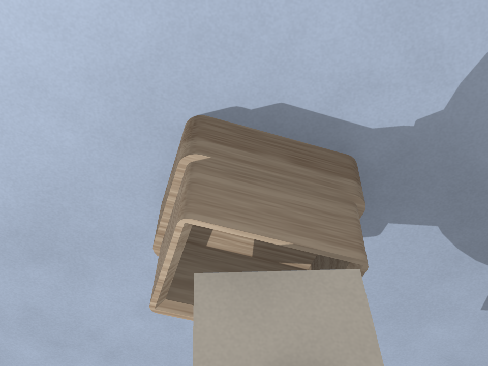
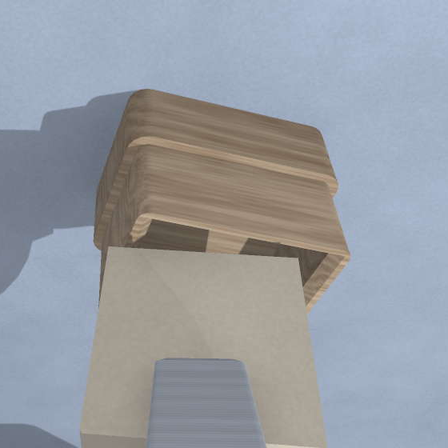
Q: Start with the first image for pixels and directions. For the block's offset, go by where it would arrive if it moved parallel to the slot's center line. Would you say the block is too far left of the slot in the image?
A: No
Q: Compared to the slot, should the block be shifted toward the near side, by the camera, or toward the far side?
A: Toward the near side, 1 mm.
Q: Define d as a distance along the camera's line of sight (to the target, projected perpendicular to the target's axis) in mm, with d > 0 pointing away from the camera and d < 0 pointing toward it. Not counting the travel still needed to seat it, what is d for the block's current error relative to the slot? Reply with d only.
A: 1
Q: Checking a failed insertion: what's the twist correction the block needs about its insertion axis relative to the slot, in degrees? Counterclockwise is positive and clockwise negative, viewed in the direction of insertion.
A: -16°
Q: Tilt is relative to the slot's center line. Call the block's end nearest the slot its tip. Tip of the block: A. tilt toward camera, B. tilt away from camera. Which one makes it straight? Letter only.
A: B
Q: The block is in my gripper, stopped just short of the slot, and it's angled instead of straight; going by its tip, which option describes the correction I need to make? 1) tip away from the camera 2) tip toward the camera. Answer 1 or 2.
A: 1
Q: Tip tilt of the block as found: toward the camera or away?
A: As found, the tip is tilted 4° toward the camera.
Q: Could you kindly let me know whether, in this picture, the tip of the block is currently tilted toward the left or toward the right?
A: The tip is tilted toward the left.
